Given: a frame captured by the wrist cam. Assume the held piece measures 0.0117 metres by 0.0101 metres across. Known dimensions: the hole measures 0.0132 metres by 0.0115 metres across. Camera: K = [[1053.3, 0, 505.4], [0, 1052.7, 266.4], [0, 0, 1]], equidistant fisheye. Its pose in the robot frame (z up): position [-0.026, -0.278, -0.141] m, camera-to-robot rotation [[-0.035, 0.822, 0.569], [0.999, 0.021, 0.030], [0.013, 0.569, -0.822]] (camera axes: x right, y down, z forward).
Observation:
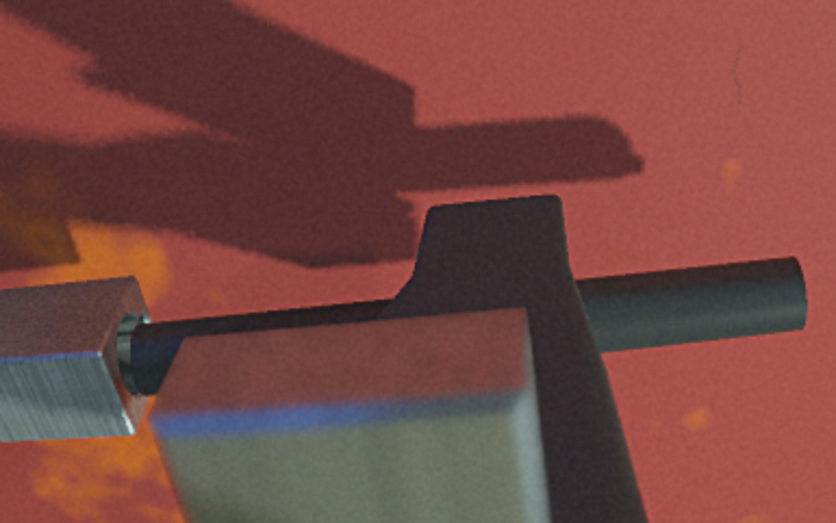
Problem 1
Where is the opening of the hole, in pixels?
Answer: (135, 354)
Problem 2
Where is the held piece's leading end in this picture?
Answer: (143, 360)
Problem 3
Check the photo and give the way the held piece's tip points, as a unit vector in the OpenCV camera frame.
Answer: [-0.99, 0.10, 0.00]
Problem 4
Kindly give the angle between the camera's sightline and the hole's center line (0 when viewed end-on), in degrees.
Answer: 67 degrees
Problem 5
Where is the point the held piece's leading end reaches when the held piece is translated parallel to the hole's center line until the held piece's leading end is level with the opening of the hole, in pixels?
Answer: (125, 361)
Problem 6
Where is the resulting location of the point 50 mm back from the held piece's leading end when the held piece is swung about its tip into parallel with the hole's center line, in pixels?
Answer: (505, 329)
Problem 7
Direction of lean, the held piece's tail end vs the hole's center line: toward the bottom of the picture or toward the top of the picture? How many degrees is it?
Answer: Up, 1 degree
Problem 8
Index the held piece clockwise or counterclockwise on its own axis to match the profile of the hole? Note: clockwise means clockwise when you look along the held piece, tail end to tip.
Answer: Counterclockwise
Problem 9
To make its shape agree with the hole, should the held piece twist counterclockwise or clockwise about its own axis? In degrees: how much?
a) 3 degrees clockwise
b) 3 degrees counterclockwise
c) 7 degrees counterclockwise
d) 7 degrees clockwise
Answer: c
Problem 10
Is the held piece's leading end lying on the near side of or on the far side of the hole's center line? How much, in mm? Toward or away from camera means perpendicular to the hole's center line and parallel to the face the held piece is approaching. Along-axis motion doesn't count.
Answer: Near side, 4 mm
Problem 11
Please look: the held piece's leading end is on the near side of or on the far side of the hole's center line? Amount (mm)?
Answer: Near side, 4 mm
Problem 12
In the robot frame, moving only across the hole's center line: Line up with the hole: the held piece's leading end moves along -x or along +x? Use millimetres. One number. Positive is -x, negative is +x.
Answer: -1
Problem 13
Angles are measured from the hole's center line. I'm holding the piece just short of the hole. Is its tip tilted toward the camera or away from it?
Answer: Toward the camera.
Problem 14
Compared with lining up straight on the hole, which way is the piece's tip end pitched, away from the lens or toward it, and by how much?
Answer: Toward the lens, 3°
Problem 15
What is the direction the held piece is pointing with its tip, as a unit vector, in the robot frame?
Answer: [0.12, -0.99, 0.04]
